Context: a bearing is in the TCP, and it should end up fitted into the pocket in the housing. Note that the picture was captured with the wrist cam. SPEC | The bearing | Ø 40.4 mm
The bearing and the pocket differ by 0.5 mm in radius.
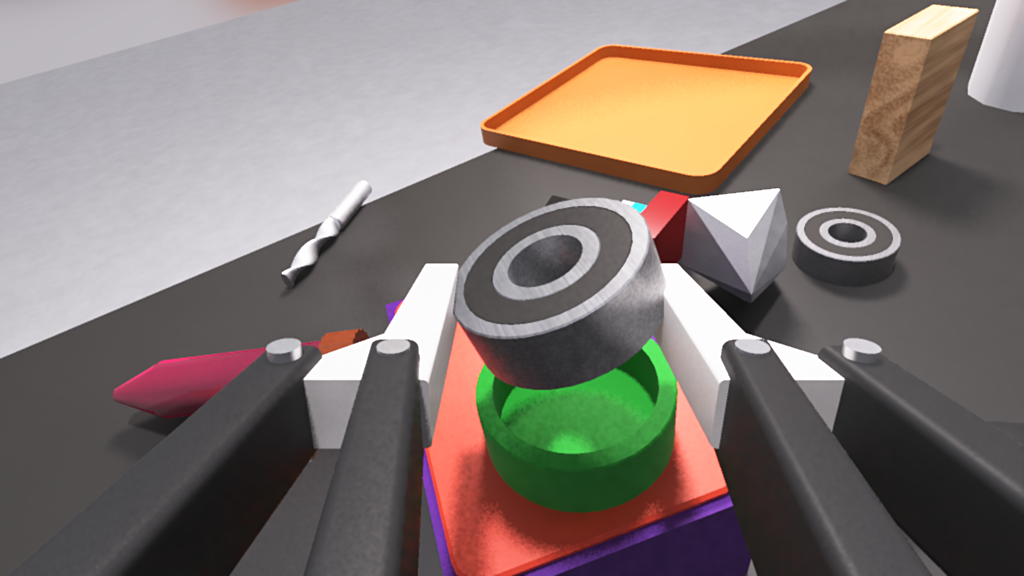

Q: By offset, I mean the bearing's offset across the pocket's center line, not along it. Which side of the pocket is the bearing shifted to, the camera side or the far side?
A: The camera side, 8.4 mm.
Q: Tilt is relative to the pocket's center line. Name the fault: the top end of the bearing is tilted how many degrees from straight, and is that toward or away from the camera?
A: 2 degrees away from the camera
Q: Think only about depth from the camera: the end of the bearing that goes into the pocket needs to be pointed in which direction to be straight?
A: Away from the camera
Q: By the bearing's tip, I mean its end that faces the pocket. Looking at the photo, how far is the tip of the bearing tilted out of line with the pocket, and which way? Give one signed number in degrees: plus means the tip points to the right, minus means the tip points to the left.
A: 15°
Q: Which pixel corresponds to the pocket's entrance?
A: (573, 382)
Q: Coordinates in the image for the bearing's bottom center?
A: (569, 311)
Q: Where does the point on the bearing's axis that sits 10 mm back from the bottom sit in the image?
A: (551, 275)
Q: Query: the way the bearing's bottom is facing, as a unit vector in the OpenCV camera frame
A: [0.39, 0.73, 0.56]
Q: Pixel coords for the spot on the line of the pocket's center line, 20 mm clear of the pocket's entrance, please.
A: (567, 324)
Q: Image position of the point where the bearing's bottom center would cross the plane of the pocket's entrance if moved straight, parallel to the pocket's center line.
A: (579, 408)
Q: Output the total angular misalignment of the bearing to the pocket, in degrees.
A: 15 deg
